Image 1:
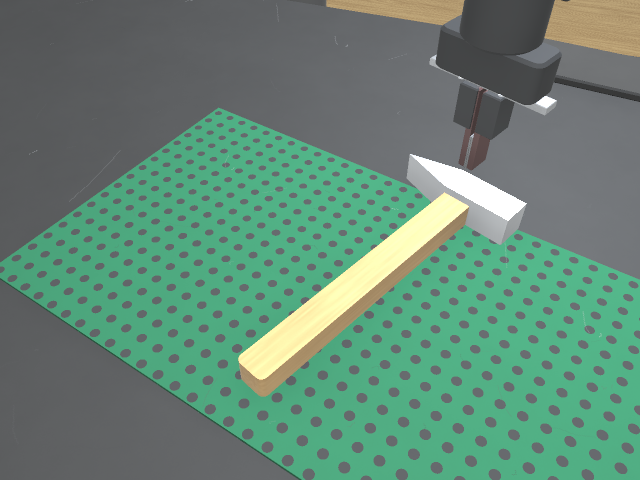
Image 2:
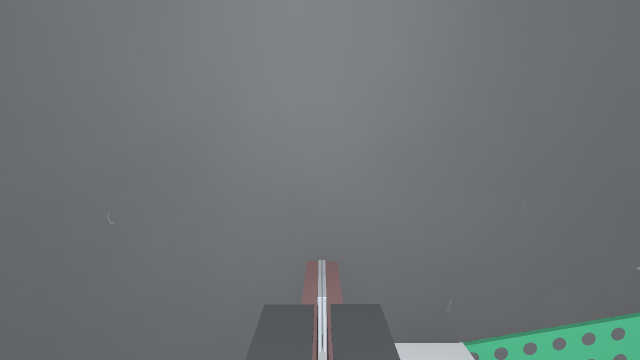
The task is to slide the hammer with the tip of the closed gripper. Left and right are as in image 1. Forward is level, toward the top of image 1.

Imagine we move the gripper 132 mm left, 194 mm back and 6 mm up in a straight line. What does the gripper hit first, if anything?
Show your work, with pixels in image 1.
Path of the gripper's tip: (471, 162) to (308, 357)
Height above the table: 6 mm to 12 mm
After 25 mm, a finger hits the hammer at (462, 170).
Answer: The hammer
